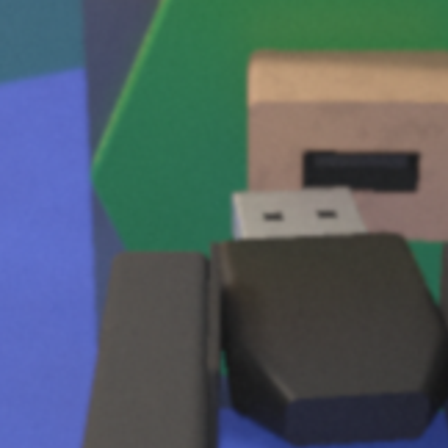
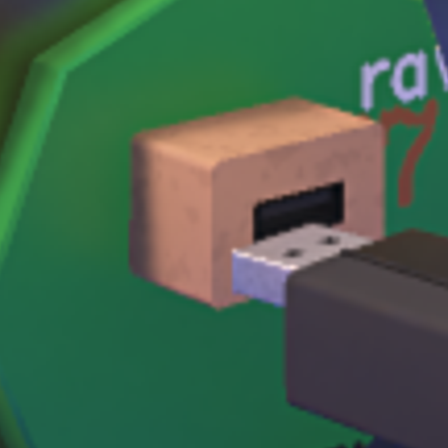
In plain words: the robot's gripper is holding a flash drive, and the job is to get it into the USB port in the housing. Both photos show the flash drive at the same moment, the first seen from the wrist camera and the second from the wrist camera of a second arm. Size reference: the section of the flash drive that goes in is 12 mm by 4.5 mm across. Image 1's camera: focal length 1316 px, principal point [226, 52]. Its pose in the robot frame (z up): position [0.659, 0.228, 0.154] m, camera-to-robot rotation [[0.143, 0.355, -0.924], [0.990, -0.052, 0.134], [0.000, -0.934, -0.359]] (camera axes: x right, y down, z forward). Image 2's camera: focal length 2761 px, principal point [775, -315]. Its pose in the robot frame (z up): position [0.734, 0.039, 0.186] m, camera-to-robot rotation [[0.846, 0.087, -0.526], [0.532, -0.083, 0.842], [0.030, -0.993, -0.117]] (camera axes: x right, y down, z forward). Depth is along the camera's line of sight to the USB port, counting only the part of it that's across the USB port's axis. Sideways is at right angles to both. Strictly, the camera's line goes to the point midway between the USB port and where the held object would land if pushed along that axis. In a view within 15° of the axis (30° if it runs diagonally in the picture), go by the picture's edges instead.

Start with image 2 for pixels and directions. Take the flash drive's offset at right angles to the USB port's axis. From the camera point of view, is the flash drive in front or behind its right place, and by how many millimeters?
In front, 6 mm
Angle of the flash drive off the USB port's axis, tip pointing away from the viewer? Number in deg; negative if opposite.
-6
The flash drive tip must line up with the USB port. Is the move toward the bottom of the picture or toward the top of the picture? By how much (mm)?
5 mm up
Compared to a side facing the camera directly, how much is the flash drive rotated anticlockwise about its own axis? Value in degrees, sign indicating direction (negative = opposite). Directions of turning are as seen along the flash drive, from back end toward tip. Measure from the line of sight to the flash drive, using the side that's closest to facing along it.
25
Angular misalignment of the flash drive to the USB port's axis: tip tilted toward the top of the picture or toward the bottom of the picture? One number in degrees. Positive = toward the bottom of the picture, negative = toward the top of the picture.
4
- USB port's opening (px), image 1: [360, 171]
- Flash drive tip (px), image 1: [291, 209]
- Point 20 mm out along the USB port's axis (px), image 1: [377, 269]
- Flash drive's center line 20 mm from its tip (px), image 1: [324, 313]
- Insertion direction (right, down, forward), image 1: [0.02, -0.36, 0.93]
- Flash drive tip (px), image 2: [272, 257]
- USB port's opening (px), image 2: [299, 213]
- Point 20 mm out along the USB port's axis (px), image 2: [422, 257]
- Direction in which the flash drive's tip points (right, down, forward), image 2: [-0.82, -0.08, 0.56]
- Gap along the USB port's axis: 5 mm
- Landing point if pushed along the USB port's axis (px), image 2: [244, 246]
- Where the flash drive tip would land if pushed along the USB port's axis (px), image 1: [290, 188]
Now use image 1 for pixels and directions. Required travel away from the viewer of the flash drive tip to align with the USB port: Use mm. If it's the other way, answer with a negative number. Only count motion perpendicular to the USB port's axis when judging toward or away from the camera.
-1
